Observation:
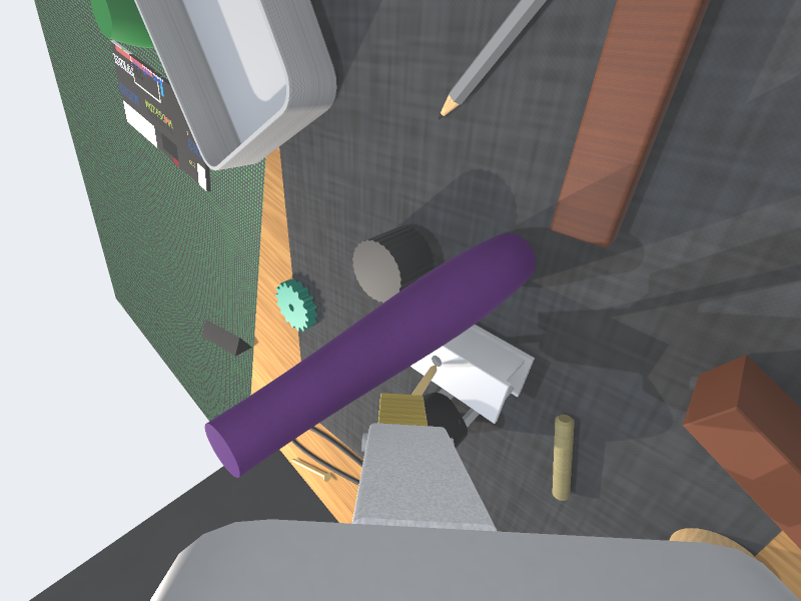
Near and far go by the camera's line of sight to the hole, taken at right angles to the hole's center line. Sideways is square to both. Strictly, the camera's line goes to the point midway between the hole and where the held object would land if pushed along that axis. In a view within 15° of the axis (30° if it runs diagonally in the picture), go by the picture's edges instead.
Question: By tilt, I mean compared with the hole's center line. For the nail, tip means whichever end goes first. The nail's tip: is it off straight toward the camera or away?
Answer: Away, by 25.9°.
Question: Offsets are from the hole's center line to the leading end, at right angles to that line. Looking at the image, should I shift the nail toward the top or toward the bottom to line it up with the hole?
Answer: Shift it toward the top of the image.
